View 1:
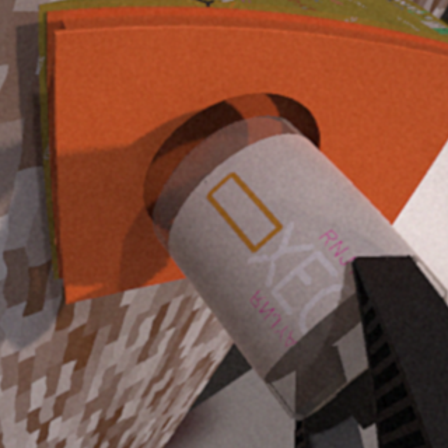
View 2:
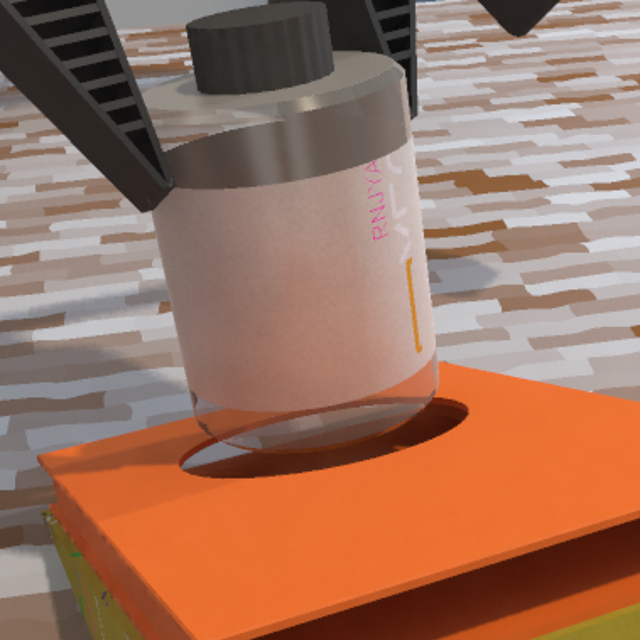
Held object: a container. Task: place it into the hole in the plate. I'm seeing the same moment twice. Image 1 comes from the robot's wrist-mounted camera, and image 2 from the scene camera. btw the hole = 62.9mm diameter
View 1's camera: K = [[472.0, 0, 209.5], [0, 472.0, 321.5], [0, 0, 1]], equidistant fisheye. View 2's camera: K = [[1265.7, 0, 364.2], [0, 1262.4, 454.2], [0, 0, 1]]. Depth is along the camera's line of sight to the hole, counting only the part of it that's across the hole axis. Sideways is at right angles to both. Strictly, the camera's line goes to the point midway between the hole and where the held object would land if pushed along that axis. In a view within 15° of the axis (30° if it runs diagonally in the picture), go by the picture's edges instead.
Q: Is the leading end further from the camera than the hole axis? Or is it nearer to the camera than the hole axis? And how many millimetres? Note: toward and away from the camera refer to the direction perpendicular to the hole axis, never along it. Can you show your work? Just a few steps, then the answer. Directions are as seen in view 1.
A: View 1: leading end at [225, 182], hole at [236, 174]
View 2: leading end at [318, 400], hole at [323, 434]
Let g be the gap along the axis, d the offset away from view 1's camera, and s the offset to the right in view 1
s ≈ -4.4 mm
In view 1 it looks 0.5 mm out along the axis: 0.77 g + 0.64 d + 0.01 s = 0.5
In view 2 it looks 7.4 mm out along the axis: 0.98 g - 0.17 d - 0.12 s = 7.4
Solving: g = 5.9 mm, d = -6.3 mm
Answer: nearer, 6.3 mm

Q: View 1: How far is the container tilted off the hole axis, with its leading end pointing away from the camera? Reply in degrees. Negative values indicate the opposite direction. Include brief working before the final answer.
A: If it were straight, the container would be seen about 50° from end-on
It's seen about 60° from end-on
Its back end leans 60 - 50 = 10° further from the camera, so its leading end points nearer to the camera
Answer: -10

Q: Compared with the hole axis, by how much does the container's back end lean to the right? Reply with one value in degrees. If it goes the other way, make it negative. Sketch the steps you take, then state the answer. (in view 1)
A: Leading end at [225, 182]
50 mm back along its center line: [331, 306]
If it were straight, that would be at [302, 315]
The difference has a component of 30.0 px to the right
At about 3.79 px/mm, that's 30.0 / 3.79 = 7.9 mm
Its back end leans asin(7.9 / 50) = 9° that way, so its leading end points to the left
Answer: 9
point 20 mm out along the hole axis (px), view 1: [263, 217]
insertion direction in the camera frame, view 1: [-0.38, -0.82, 0.43]
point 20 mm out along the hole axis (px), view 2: [306, 342]
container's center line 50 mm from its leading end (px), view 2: [281, 176]
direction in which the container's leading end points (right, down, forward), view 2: [0.13, 0.88, 0.45]
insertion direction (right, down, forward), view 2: [0.18, 0.96, 0.23]
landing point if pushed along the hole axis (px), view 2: [323, 426]
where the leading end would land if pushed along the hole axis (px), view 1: [218, 170]

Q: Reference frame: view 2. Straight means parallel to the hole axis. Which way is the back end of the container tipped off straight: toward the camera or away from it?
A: The back end is tipped toward the camera.
